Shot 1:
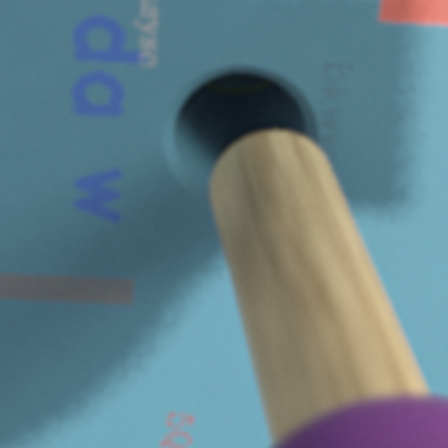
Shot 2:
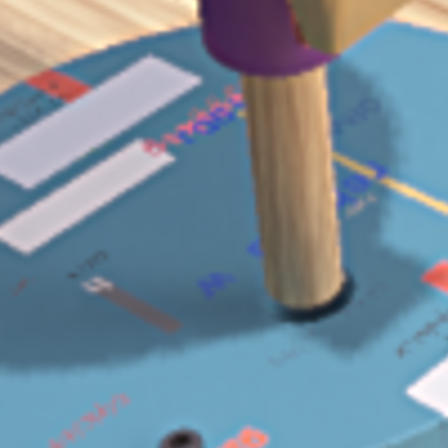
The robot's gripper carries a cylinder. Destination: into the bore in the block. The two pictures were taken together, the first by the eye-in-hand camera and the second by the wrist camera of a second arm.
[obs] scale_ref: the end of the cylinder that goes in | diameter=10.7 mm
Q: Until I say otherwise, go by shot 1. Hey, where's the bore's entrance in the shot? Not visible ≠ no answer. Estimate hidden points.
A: (240, 138)
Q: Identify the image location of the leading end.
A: (268, 178)
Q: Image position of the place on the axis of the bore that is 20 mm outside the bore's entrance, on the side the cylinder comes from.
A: (244, 247)
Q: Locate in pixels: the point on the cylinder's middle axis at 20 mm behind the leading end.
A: (309, 299)
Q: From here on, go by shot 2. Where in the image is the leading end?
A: (304, 288)
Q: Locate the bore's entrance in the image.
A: (306, 292)
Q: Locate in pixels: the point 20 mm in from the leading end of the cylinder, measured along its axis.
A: (293, 180)
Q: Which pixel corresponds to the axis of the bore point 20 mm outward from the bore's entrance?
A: (284, 178)
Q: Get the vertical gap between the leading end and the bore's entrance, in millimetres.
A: 3 mm
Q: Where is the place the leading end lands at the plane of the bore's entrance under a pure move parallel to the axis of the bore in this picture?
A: (308, 306)
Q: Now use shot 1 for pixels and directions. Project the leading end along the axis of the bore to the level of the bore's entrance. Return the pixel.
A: (267, 162)
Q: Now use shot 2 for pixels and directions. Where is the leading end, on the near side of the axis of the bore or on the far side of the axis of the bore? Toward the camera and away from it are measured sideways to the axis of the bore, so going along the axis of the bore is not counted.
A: near side
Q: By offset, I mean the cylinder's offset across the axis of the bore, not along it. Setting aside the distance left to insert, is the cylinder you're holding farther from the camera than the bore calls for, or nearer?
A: Nearer
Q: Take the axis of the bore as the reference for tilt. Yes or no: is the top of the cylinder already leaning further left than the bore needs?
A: no
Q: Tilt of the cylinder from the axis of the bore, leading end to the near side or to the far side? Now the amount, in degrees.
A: far side, 6°
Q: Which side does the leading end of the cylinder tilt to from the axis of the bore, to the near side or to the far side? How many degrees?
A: far side, 6°
